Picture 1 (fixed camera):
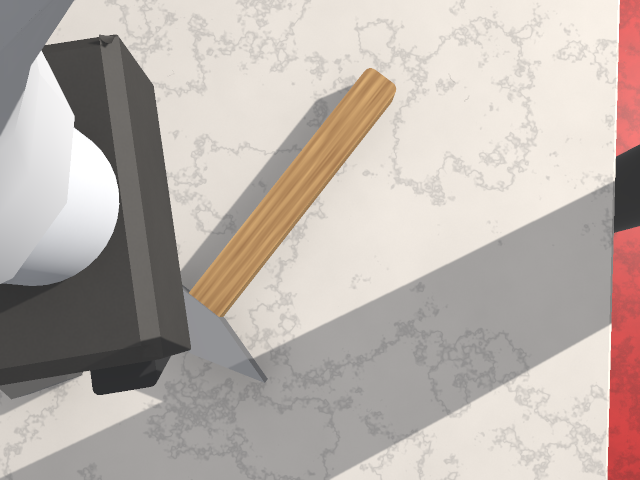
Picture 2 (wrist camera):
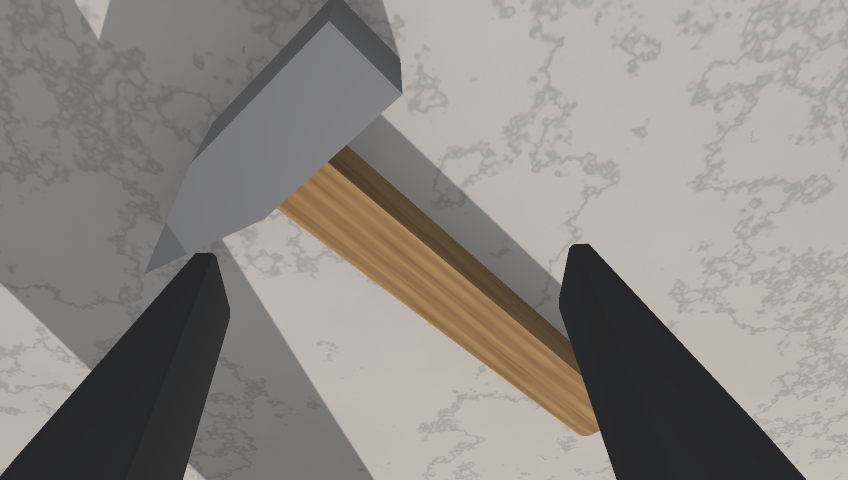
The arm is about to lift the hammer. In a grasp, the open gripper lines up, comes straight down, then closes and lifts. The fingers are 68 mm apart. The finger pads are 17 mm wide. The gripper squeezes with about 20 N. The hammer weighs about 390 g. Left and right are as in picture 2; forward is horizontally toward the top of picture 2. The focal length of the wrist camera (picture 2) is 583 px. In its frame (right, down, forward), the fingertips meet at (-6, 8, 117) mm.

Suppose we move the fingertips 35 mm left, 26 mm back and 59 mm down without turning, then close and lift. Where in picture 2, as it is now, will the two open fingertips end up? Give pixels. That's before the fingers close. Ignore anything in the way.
(167, 222) and (392, 217)

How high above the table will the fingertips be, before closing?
13 mm

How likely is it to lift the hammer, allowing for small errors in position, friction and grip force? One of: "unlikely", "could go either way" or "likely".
unlikely

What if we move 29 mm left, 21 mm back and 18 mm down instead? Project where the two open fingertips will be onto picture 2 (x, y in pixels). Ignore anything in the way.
(137, 305) and (418, 297)

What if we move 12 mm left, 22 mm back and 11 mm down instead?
(200, 325) and (488, 316)

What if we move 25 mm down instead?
(247, 211) and (538, 205)

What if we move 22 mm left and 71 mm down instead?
(200, 124) and (432, 121)

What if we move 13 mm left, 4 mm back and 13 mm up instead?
(138, 350) and (509, 339)

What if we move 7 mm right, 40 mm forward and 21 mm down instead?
(240, 41) and (602, 38)

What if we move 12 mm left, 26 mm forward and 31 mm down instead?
(172, 97) and (492, 93)
